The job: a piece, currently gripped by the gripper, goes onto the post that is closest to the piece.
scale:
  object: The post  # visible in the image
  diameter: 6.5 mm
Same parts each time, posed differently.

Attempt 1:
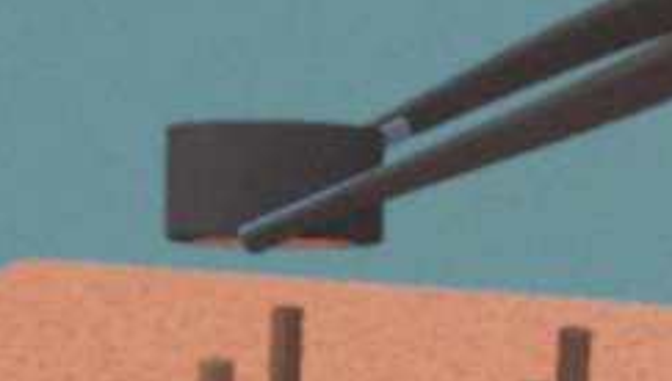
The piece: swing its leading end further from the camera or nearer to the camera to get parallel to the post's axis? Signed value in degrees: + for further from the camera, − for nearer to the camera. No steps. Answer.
11.6
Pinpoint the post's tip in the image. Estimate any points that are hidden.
(287, 307)

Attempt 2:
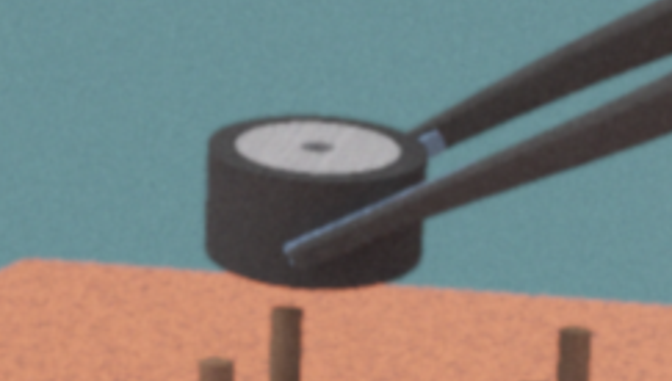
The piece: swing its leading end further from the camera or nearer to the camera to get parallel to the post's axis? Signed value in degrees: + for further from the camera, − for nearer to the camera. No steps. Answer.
-10.5
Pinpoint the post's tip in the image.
(287, 307)

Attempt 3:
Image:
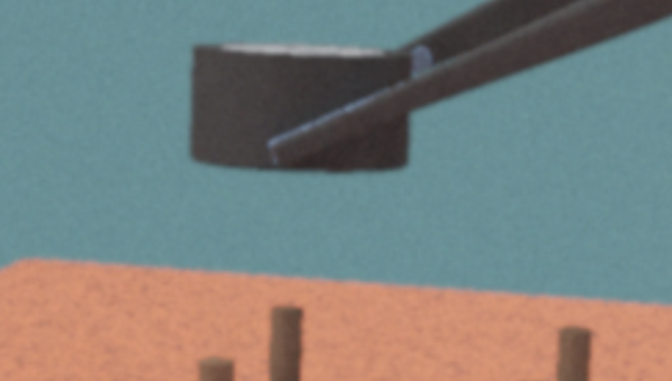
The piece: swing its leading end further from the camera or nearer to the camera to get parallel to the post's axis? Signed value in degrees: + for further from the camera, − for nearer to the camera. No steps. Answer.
2.5
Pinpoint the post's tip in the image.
(287, 307)
